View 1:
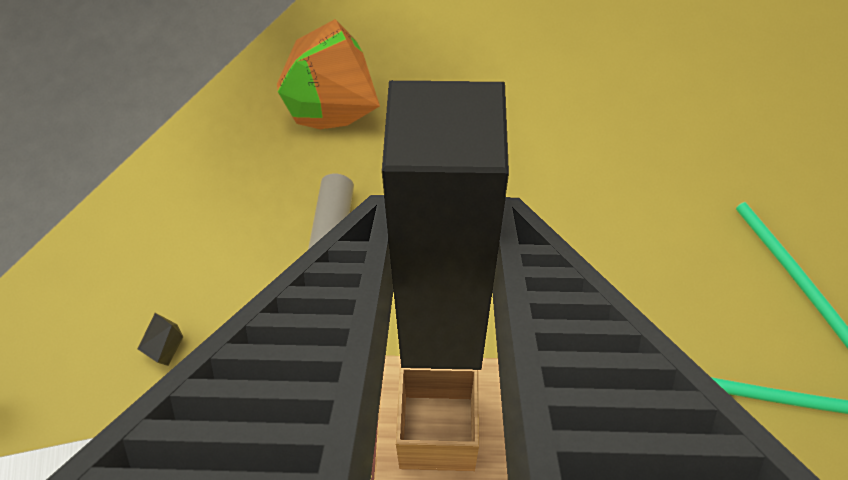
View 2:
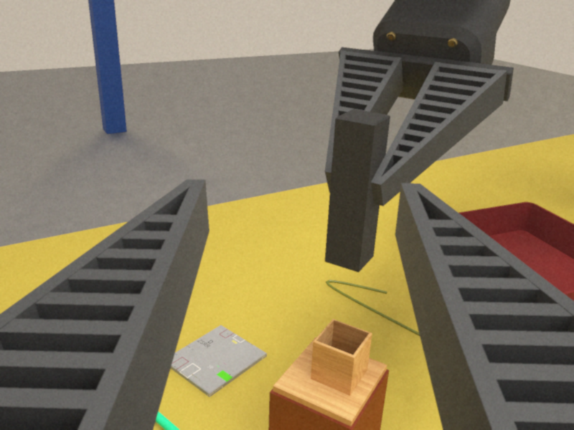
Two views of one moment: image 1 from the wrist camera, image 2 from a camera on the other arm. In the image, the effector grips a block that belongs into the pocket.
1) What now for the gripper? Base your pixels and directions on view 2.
It's lined up and straight, so guide it straight in.
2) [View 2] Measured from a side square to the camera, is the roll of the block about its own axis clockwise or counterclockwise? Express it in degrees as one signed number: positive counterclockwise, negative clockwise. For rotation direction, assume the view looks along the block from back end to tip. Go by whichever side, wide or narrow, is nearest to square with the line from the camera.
-22
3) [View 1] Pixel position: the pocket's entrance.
(438, 404)
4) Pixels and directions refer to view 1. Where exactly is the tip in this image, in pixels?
(441, 333)
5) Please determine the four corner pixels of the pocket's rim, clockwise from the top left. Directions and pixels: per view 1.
(403, 369), (474, 371), (474, 441), (399, 439)
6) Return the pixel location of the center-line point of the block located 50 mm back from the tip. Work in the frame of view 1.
(444, 216)
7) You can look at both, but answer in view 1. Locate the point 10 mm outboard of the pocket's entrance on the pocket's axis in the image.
(438, 392)
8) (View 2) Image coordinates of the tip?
(349, 259)
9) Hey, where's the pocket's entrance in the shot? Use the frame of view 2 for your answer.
(343, 336)
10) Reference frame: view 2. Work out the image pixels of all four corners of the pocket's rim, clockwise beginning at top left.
(333, 320), (369, 333), (353, 355), (316, 340)
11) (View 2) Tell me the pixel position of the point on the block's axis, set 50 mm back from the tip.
(358, 168)
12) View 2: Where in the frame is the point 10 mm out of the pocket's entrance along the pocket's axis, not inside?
(344, 322)
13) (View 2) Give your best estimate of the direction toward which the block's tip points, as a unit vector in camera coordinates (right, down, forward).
[-0.04, 0.90, 0.43]
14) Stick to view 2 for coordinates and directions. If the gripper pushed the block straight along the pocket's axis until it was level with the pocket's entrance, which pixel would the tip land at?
(341, 336)
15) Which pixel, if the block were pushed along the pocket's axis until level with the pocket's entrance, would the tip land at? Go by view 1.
(440, 404)
